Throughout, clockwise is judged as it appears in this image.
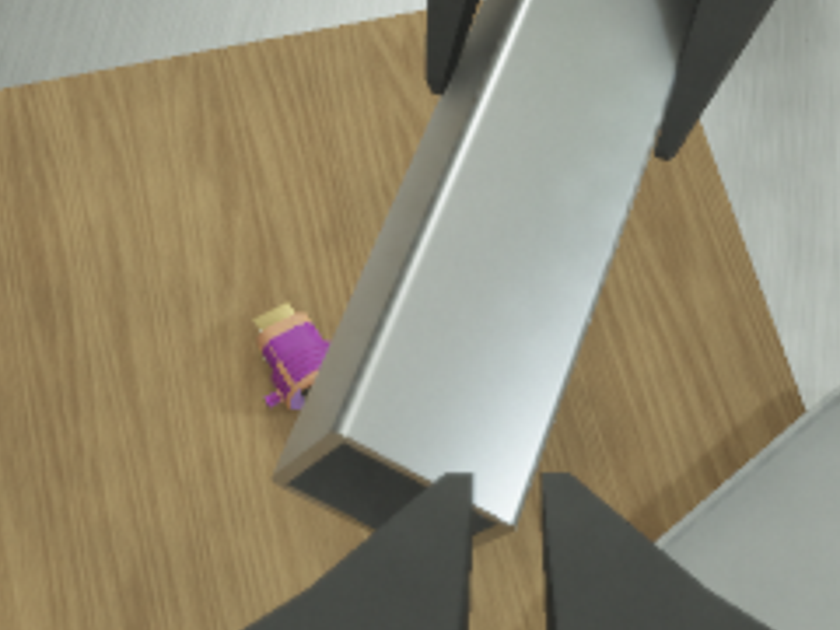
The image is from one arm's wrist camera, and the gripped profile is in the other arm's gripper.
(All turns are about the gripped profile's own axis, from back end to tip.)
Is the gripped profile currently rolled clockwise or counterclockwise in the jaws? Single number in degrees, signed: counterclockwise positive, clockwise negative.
-26.9
